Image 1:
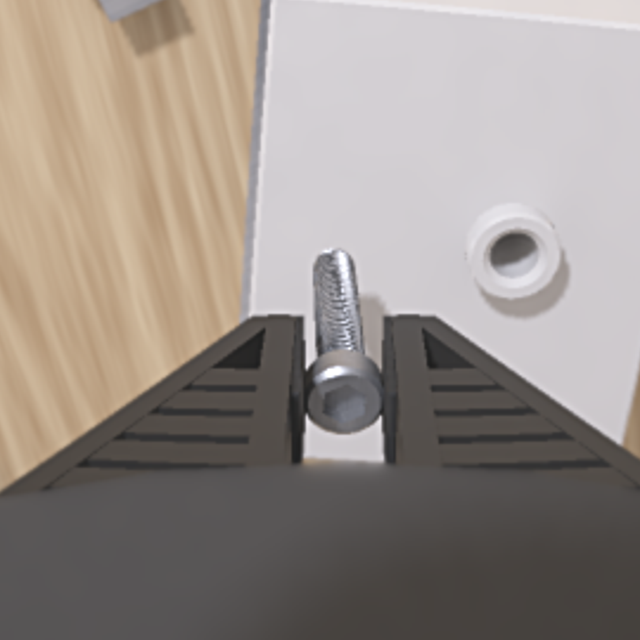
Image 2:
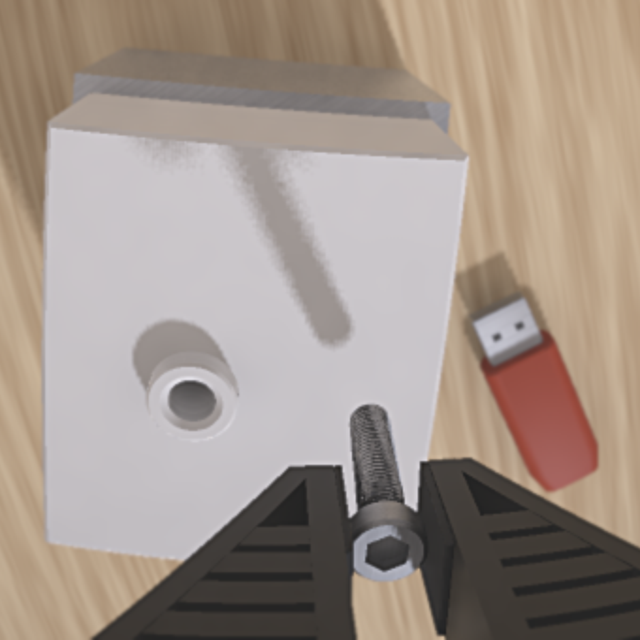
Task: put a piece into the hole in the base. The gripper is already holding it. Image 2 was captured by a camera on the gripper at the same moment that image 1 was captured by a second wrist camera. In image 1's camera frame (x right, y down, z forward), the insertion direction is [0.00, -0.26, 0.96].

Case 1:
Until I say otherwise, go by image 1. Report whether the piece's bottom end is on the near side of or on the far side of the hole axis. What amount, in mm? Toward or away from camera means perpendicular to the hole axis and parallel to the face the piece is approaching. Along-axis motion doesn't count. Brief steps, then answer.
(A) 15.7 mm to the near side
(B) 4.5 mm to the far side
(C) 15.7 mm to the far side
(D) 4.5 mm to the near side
Image 1: leading end at x=333, y=266, hole at x=515, y=258
Image 2: leading end at x=369, y=420, hole at x=191, y=404
Let g be the gap along the axis, d the offset away from image 1's camera, and s the offset to the right in image 1
s ≈ -21.3 mm
In image 1 it looks -6.0 mm out along the axis: 0.43 g + 0.89 d + 0.16 s = -6.0
In image 2 it looks -1.5 mm out along the axis: 0.48 g - 0.82 d + 0.32 s = -1.5
Solving: g = 3.3 mm, d = -4.5 mm
Answer: D

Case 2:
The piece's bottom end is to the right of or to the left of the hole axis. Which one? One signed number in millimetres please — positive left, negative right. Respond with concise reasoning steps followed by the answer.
Leading end at x=333, y=266, hole at x=515, y=258
Gap along the axis ≈ 3.5 mm
Pushed straight in, it lands at x=334, y=254
Its miss has a component of 178.7 px left
Scale that way ≈ 8.38 px/mm
Offset = 178.7 / 8.38 = 21.3 mm
Answer: 21.3

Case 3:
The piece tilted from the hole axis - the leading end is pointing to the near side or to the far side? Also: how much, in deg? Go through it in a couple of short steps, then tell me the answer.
Leading end at x=333, y=266
20 mm back along its center line: x=340, y=355
If it were straight, that would be at x=332, y=348
The difference has a component of 7.7 px to the far side
At about 8.7 px/mm, that's 7.7 / 8.7 = 0.9 mm
Its tail end leans asin(0.9 / 20) = 3° that way, so its leading end points to the near side
Answer: near side, 3°
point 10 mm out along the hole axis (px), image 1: x=528, y=294
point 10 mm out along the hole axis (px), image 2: x=183, y=443
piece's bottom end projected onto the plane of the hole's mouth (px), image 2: x=366, y=407
